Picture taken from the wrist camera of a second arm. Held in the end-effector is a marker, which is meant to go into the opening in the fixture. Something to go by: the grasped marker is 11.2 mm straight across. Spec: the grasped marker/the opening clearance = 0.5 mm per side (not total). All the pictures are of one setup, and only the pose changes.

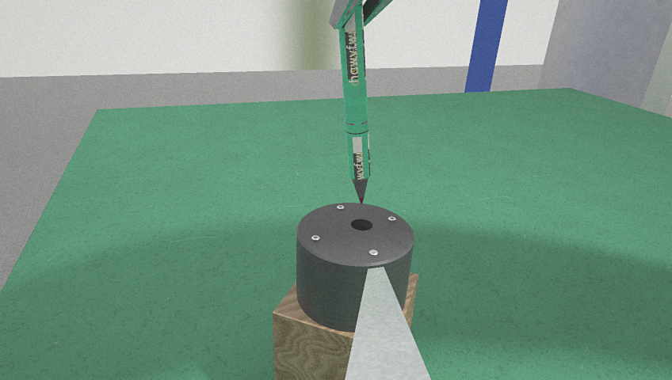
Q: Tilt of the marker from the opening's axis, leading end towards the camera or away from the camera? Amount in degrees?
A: Away, 3°
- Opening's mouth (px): (361, 224)
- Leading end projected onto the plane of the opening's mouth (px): (360, 221)

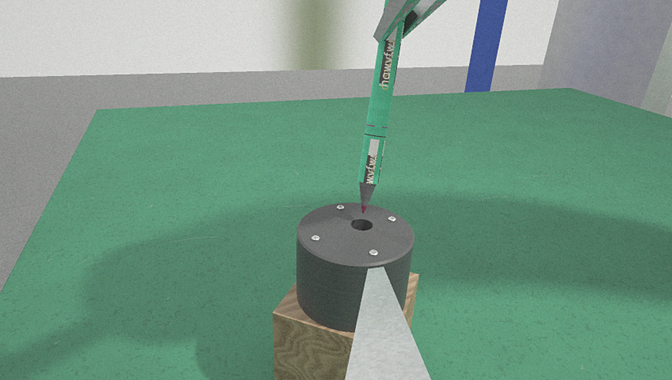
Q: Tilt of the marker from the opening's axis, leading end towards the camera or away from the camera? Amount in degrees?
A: Towards, 15°
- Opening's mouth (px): (361, 224)
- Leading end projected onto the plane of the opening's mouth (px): (362, 223)

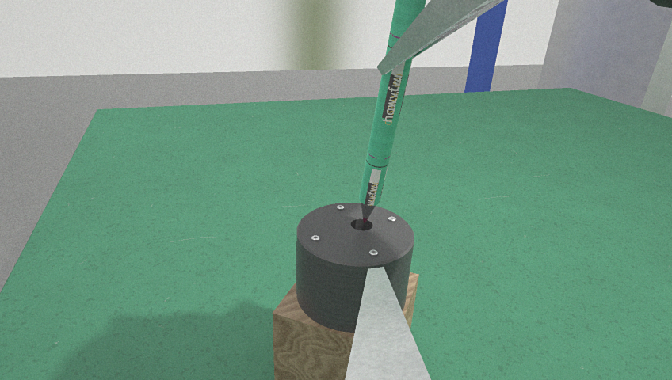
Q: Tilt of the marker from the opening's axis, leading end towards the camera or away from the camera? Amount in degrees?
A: Away, 13°
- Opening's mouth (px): (361, 224)
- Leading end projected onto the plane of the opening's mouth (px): (364, 222)

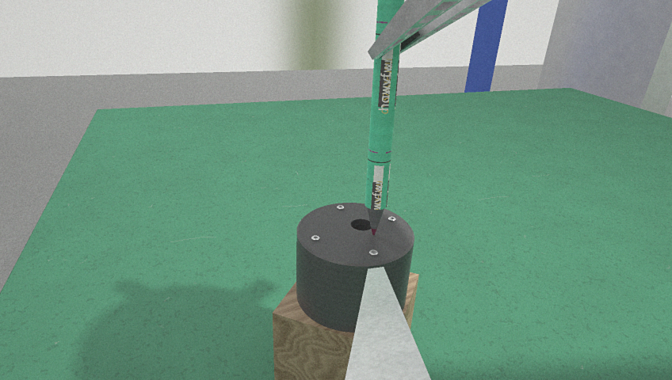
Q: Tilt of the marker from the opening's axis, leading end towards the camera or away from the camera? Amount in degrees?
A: Towards, 3°
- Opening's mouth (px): (361, 224)
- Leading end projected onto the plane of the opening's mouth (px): (373, 235)
